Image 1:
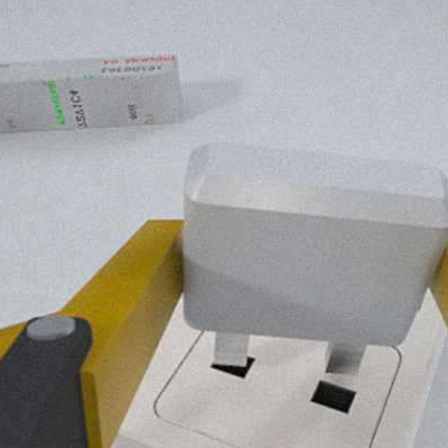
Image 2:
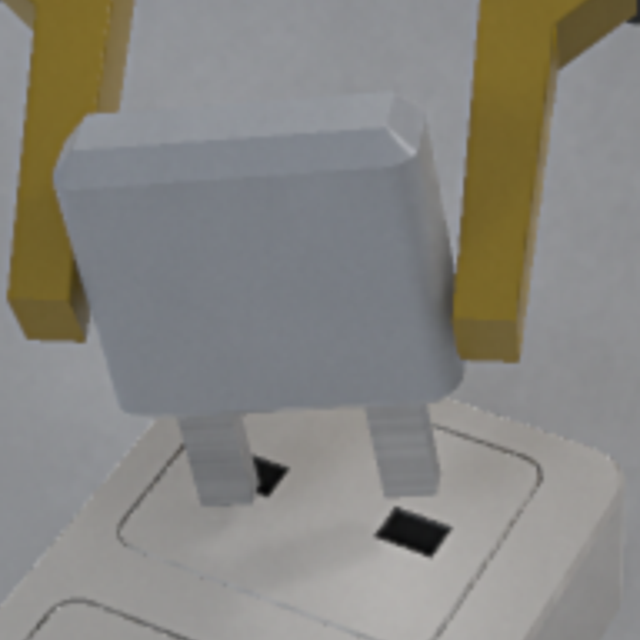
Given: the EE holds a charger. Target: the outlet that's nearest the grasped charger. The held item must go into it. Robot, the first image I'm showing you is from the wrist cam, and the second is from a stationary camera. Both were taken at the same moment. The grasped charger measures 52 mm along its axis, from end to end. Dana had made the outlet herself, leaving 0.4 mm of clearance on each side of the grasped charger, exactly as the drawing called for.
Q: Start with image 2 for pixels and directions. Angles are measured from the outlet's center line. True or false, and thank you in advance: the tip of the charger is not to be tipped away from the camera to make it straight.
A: False
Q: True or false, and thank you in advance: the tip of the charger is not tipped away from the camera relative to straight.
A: True
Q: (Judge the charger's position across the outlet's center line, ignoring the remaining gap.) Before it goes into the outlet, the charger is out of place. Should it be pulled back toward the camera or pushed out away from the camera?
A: Pushed out
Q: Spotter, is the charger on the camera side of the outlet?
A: Yes
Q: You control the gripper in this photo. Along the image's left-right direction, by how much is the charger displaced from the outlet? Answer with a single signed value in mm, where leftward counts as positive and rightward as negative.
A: +1.1 mm
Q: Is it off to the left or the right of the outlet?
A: left
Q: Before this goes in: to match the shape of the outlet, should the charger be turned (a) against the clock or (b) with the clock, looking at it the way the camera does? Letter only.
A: b
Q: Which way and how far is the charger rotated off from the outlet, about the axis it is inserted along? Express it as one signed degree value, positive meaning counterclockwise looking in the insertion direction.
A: +21.8°
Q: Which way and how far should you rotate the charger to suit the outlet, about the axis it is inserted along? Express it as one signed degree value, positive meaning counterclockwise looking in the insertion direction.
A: -21.8°
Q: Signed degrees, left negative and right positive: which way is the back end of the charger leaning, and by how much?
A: -6.5°
